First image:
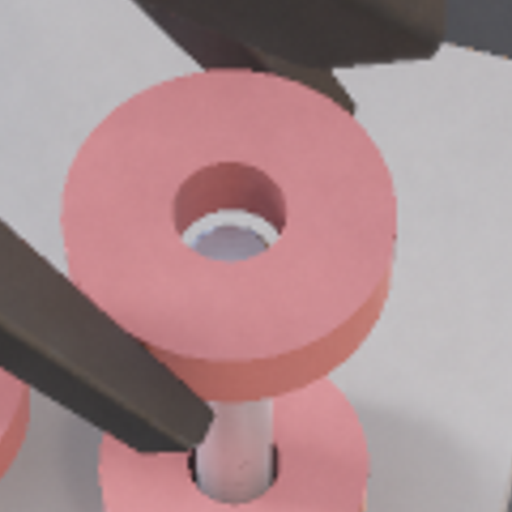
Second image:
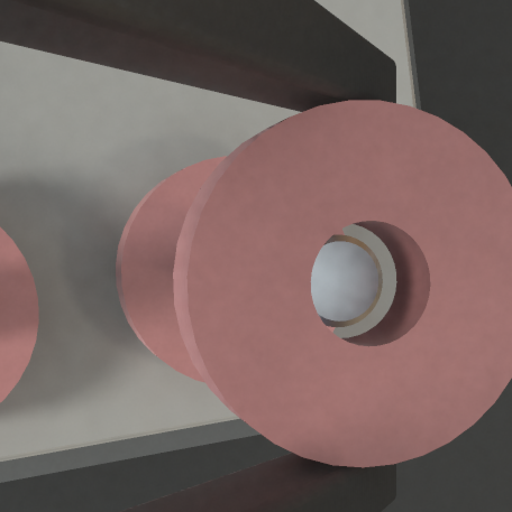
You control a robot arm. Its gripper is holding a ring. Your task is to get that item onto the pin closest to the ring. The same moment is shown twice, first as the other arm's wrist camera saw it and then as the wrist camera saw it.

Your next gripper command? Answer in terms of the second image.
It's lined up and straight, so slide it straight on.
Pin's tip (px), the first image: [230, 260]
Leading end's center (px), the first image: [231, 258]
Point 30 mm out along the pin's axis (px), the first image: [226, 95]
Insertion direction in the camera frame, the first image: [-0.05, 0.38, 0.92]
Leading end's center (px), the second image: [342, 280]
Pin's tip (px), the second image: [340, 281]
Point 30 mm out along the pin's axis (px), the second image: [459, 292]
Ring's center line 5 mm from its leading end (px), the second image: [357, 282]
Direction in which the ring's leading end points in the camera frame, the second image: [-0.31, 0.00, 0.95]
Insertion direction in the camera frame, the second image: [-0.31, 0.00, 0.95]
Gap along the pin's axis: 0.3 mm
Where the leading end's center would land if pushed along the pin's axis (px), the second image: [341, 280]
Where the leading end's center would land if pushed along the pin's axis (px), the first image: [231, 259]
